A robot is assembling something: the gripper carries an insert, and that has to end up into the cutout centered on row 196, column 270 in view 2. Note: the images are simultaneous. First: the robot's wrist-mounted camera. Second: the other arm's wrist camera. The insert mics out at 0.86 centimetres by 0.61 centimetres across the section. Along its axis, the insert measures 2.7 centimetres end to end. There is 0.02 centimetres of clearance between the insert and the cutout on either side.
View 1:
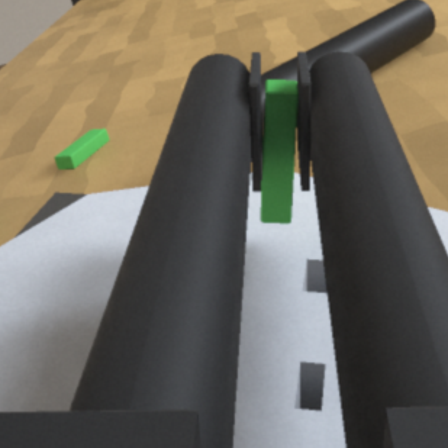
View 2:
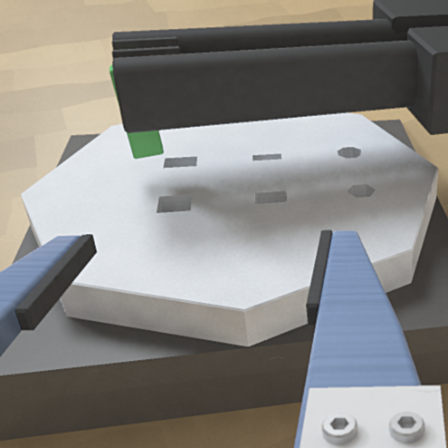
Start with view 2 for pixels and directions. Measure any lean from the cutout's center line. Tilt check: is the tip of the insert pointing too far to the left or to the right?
right

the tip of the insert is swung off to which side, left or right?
right

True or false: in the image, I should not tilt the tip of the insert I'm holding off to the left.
False

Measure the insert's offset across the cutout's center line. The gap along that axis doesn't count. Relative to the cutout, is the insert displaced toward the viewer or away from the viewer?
Away from the viewer

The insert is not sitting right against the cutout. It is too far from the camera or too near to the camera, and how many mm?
Too far from the camera, by 19 mm.

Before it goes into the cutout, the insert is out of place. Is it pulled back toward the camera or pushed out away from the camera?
Pushed out

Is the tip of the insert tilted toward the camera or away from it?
toward

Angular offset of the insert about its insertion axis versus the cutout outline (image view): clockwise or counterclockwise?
counterclockwise

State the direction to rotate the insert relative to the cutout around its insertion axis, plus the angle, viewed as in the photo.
clockwise, 8°

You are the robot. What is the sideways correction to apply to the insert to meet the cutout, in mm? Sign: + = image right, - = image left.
+33 mm

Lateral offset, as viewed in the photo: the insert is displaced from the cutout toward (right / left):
Left
